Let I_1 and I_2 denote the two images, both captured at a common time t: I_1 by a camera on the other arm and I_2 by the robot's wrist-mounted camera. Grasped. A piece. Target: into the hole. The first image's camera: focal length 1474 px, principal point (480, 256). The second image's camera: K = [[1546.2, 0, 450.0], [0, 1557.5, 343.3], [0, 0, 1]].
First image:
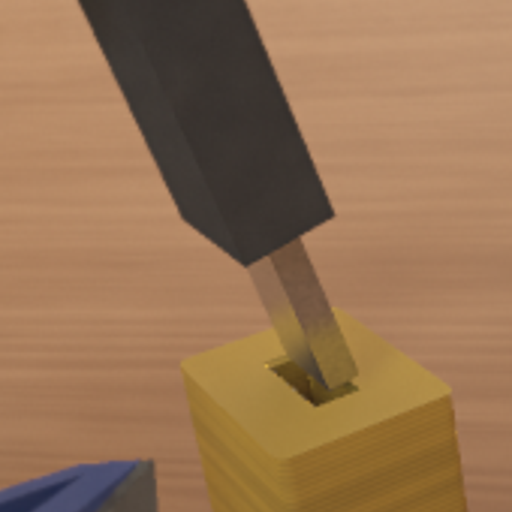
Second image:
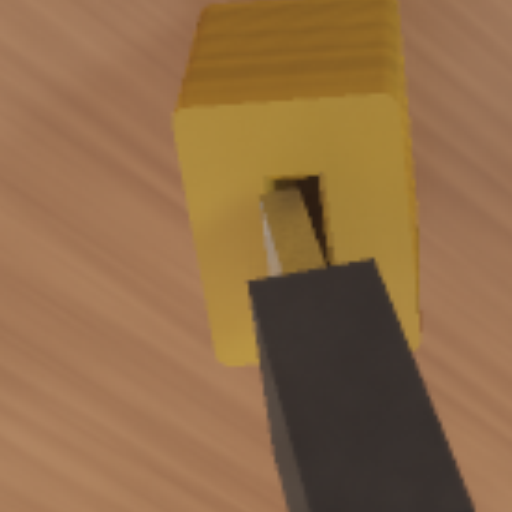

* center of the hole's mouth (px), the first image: (310, 376)
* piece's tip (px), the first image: (323, 366)
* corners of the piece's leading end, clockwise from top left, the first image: (289, 357), (315, 341), (358, 375), (330, 392)
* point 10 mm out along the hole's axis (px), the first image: (294, 287)
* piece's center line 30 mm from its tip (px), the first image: (206, 107)
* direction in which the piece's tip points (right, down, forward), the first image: [0.31, 0.83, 0.47]
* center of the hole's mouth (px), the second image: (302, 237)
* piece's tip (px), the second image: (284, 242)
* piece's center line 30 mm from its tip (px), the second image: (352, 454)
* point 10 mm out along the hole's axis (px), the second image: (296, 300)
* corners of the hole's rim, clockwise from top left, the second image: (271, 182), (317, 178), (332, 290), (287, 293)
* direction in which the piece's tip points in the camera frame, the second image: [-0.25, -0.56, 0.79]
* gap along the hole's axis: 0.6 mm
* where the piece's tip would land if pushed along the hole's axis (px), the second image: (285, 238)
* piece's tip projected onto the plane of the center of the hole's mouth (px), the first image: (323, 371)
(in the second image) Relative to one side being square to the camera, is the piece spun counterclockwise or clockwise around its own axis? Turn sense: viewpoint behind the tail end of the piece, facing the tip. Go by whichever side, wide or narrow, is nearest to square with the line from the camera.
clockwise
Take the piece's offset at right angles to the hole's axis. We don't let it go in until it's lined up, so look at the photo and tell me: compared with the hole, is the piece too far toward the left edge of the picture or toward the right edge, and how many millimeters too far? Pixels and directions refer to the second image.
Toward the left edge, 1.5 mm
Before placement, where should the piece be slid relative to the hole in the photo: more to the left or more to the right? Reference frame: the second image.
It should be slid more to the right.
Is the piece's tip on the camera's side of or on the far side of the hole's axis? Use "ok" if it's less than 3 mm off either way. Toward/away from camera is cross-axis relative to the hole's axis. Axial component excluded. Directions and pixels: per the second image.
ok
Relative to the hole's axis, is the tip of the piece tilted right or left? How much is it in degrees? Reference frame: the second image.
left, 13°
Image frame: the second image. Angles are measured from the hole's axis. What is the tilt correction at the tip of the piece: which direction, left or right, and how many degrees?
Right, 13°
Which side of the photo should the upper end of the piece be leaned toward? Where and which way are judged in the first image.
The right.
